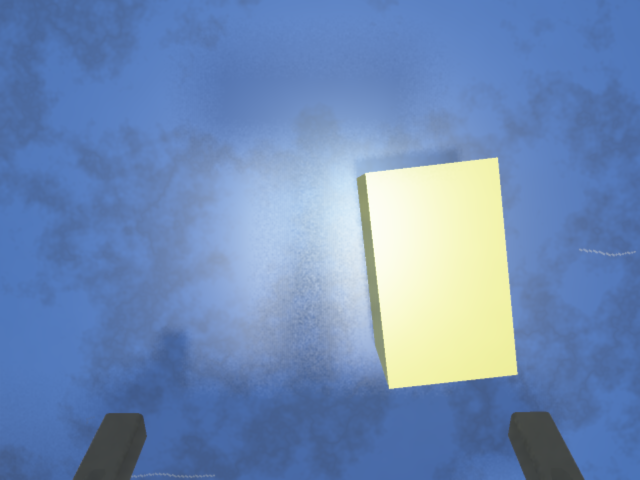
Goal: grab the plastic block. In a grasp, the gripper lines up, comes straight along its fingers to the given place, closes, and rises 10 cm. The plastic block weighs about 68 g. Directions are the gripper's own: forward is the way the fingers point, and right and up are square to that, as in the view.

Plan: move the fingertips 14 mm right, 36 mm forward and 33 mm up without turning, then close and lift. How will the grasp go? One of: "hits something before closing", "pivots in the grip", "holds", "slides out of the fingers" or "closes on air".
holds

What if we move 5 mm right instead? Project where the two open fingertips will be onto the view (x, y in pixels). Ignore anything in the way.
(166, 425) and (529, 423)
